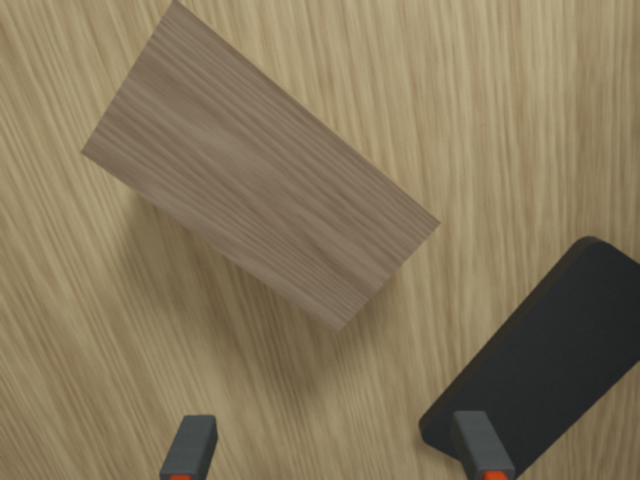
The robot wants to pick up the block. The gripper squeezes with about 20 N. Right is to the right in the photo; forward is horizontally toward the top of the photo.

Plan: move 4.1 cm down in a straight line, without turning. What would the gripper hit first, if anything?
Nothing
